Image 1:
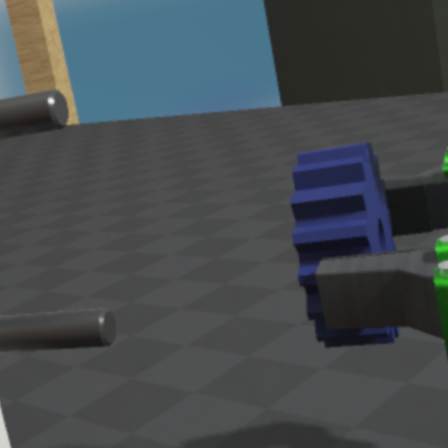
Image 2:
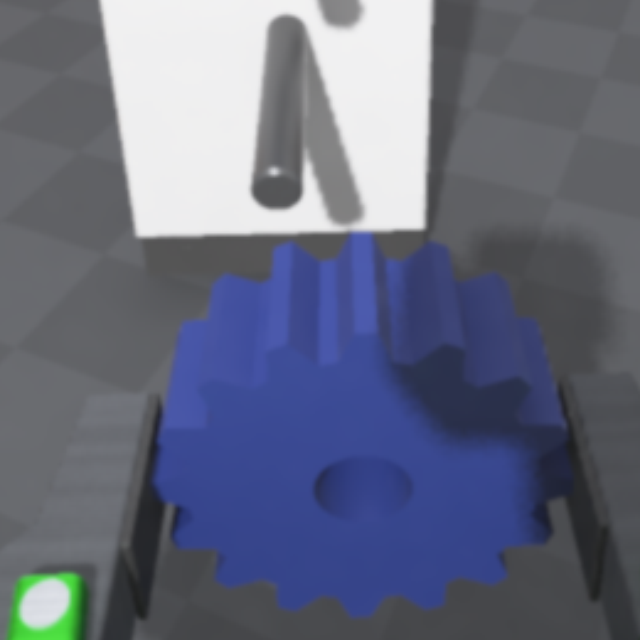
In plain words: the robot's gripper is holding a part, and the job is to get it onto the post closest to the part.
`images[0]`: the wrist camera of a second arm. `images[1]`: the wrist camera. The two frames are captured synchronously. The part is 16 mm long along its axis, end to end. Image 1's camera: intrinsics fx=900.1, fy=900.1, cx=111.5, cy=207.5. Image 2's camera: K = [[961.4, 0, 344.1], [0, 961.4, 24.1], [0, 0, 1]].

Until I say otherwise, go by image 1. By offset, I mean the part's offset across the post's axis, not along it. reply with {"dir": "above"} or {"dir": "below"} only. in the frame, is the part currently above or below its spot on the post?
{"dir": "above"}
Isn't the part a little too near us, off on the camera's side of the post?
No
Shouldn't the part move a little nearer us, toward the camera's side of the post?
Yes
